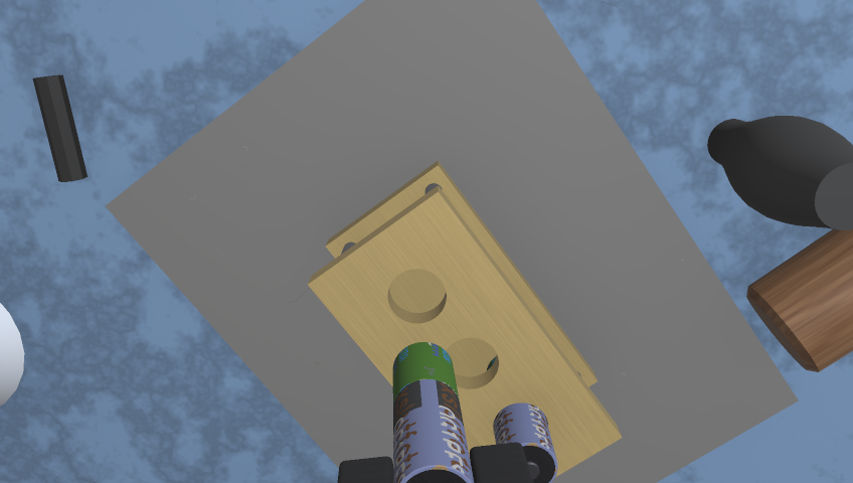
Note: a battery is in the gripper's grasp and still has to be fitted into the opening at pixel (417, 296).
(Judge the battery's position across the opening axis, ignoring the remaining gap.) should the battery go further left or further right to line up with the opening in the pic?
further left
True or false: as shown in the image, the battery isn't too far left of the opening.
True
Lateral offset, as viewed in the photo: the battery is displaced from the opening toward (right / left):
Right
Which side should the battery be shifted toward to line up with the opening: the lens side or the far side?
the lens side
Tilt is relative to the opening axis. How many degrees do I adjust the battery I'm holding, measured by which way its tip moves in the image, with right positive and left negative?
3°
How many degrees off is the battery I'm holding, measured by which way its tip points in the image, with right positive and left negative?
-3°
